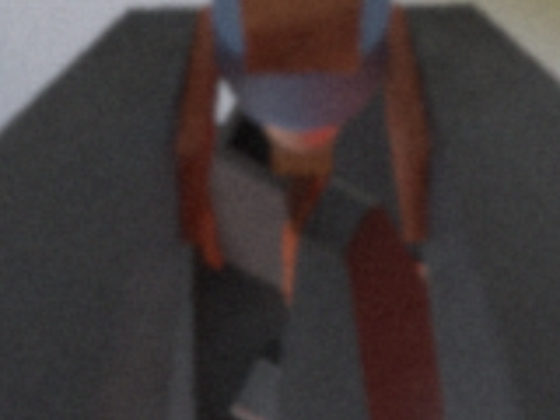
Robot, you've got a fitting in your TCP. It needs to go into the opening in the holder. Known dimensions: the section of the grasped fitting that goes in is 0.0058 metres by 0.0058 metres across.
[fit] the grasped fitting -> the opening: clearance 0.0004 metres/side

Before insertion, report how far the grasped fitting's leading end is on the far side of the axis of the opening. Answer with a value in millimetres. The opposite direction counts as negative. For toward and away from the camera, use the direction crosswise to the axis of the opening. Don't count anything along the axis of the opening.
-2
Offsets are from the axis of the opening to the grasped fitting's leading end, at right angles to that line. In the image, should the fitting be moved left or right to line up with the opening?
Left
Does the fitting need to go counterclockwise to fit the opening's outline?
No
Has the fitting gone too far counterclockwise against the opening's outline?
Yes
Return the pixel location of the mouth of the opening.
[267, 133]
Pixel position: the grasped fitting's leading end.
[303, 147]
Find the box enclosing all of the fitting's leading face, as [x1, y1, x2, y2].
[274, 120, 332, 175]
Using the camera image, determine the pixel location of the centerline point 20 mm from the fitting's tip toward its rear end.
[302, 68]
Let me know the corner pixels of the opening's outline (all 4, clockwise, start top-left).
[254, 93], [310, 121], [279, 175], [222, 146]
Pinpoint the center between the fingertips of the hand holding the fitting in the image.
[301, 41]
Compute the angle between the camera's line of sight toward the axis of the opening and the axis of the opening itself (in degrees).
21°
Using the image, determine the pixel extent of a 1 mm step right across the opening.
9.7
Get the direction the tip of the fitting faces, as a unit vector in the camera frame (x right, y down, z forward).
[0.01, 0.51, 0.86]
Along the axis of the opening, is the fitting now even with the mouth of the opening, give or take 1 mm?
yes
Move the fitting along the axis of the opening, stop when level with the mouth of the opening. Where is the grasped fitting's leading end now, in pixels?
[303, 147]
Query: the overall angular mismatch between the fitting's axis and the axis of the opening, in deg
0°
